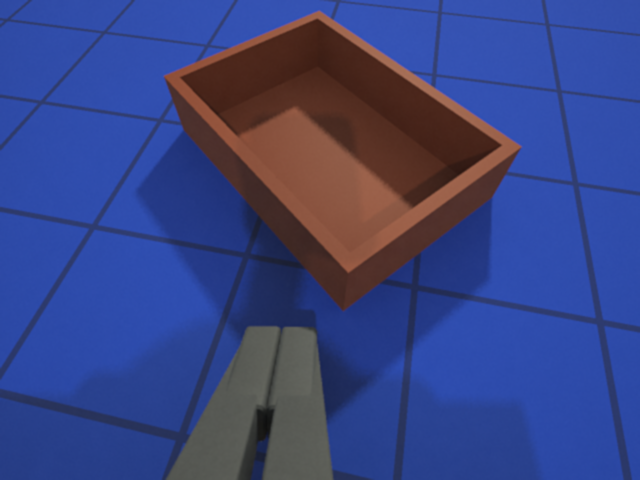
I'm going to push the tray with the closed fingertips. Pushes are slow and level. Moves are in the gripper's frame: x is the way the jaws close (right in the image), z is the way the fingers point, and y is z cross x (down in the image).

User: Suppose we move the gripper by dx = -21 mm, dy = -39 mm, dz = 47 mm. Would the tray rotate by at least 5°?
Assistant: Yes

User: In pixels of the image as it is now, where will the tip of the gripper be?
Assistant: (230, 163)

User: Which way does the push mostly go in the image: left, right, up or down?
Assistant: up
